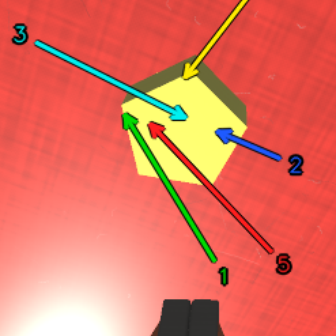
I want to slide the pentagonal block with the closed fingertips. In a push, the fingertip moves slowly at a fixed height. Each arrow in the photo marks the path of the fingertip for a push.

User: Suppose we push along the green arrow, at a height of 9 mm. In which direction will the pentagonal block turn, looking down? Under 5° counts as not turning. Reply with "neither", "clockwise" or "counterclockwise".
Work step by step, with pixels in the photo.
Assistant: The push goes from [214, 260] to [125, 115].
In the photo, it goes mostly up.
The center of mass is at [184, 123].
The push's line passes left of the center of mass.
Pushing up, left of the center of mass, turns it clockwise.
Answer: clockwise
